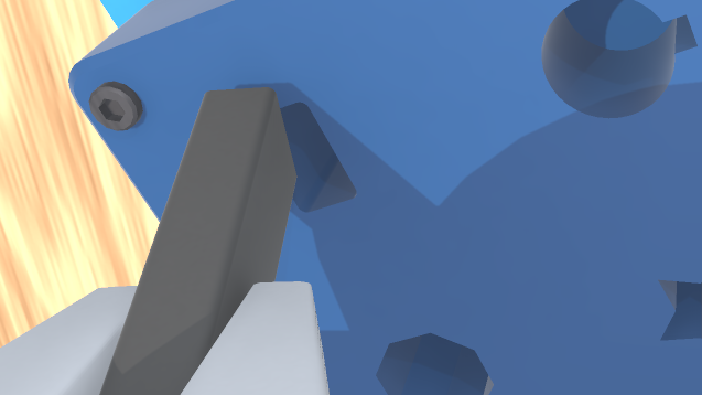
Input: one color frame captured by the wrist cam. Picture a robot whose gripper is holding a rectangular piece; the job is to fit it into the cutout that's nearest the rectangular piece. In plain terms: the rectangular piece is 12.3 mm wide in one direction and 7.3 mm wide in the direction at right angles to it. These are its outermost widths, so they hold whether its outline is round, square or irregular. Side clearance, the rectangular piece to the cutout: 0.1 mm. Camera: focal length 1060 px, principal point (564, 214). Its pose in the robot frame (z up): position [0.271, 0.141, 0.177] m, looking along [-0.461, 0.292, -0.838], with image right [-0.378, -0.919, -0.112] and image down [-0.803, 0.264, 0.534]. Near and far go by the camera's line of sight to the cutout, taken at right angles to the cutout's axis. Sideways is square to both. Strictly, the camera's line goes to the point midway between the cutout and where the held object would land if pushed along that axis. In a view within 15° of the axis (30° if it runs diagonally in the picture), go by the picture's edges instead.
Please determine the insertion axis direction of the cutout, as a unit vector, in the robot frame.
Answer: [0.00, 0.00, -1.00]
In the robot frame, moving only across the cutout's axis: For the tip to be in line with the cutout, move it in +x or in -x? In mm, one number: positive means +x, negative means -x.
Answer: -5.3
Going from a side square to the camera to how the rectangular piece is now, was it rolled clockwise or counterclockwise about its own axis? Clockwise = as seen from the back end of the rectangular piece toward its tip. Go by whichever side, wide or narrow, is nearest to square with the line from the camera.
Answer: Counterclockwise
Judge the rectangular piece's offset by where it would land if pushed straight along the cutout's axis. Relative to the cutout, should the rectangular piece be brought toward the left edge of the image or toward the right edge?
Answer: It should be brought toward the right edge.
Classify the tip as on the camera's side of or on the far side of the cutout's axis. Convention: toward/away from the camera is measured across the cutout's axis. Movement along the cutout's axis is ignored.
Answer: Camera's side
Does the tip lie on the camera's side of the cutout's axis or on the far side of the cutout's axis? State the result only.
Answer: Camera's side
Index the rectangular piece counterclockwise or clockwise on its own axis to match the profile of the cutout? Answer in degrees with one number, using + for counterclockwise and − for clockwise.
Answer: 20.6
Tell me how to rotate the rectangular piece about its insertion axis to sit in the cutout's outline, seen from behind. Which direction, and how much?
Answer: Counterclockwise, 20.6 degrees
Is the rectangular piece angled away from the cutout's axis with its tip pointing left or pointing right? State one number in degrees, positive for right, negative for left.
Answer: -12.6
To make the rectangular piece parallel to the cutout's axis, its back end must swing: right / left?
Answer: Left
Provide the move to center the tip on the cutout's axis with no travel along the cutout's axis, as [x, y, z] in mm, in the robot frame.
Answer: [-5.3, -2.2, 0.0]
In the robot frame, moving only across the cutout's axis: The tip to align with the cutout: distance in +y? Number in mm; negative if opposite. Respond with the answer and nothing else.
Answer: -2.2
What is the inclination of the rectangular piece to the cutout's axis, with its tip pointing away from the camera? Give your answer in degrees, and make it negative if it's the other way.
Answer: -0.2
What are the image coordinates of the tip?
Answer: (252, 136)
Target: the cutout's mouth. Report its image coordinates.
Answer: (303, 159)
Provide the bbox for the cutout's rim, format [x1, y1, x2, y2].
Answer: [244, 99, 359, 214]
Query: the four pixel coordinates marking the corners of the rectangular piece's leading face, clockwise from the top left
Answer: (202, 89), (275, 85), (298, 179), (231, 184)
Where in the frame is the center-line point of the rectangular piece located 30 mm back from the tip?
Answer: (194, 346)
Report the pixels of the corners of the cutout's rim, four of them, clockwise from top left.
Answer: (244, 120), (304, 99), (359, 196), (302, 214)
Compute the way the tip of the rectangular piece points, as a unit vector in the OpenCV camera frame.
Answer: [-0.06, -0.65, 0.76]
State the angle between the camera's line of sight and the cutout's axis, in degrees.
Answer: 35.7 degrees
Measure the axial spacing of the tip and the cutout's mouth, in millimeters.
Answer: 2.8 mm
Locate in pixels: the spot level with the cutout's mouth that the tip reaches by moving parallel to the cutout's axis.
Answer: (261, 124)
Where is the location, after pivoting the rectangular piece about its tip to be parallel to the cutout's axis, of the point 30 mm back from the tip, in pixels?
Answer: (120, 309)
